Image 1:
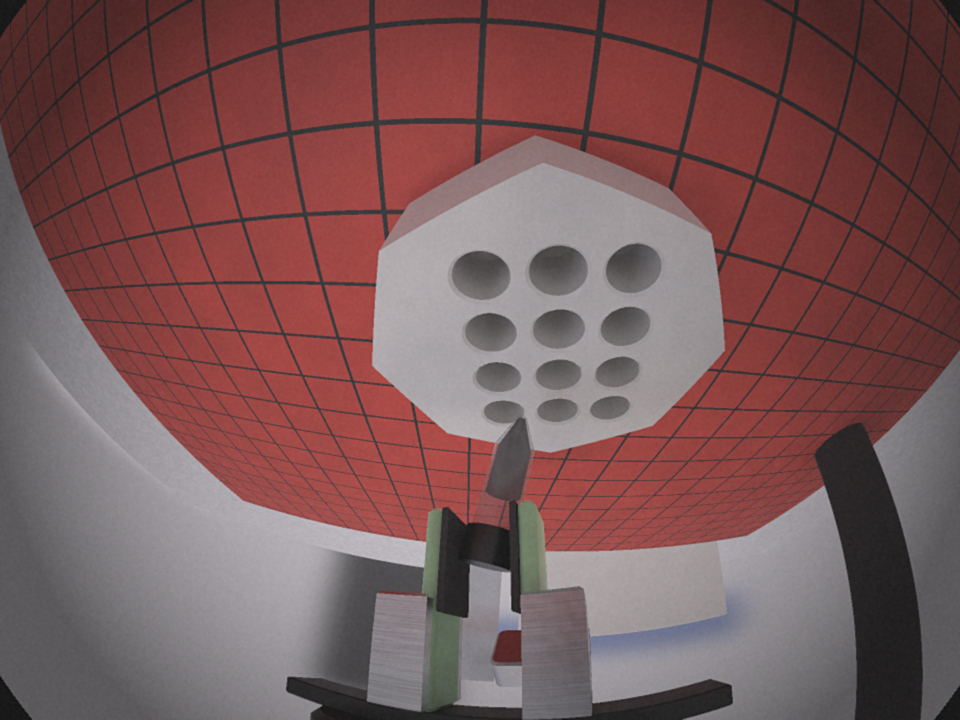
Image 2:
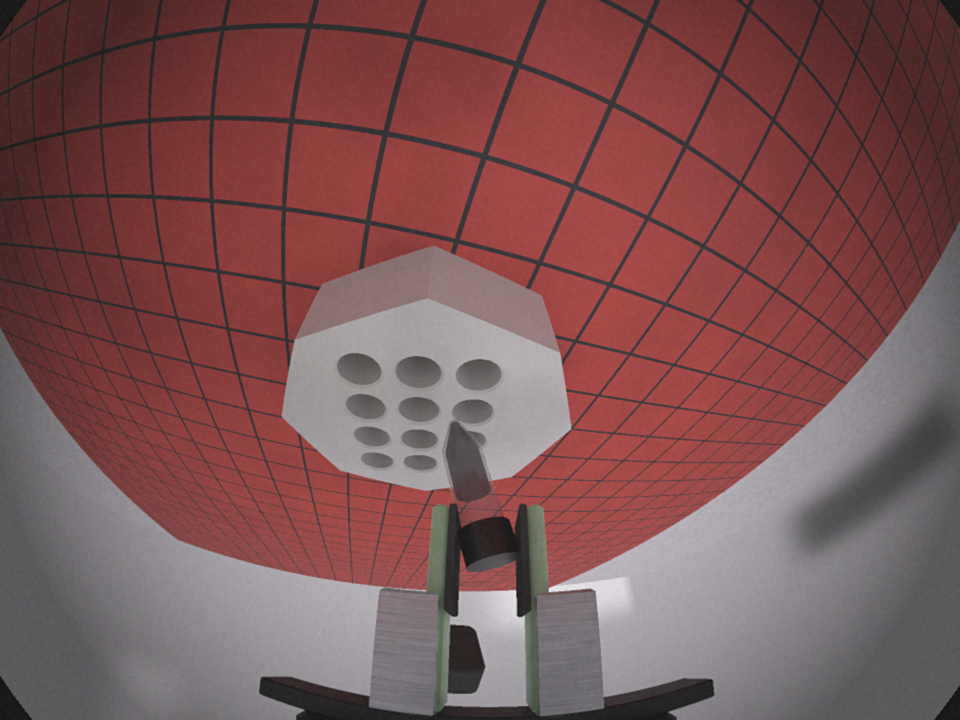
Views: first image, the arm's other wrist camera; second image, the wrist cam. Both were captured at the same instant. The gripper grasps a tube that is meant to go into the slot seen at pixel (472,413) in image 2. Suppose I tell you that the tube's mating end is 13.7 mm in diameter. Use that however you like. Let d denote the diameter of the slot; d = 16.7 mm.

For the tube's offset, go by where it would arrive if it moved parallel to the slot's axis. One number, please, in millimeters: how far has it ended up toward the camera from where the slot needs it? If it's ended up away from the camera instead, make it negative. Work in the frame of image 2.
+9.7 mm
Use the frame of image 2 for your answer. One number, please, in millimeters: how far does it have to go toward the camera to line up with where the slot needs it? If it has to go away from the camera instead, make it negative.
-9.7 mm
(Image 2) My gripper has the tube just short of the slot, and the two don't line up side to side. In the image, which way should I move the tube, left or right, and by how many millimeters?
Right, 7.2 mm
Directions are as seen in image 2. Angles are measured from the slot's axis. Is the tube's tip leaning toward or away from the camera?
It's leaning away from the camera.
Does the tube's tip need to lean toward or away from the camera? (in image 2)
It needs to lean toward the camera.
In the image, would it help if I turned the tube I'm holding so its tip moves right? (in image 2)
Yes
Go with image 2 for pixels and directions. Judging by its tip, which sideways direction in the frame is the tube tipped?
Left
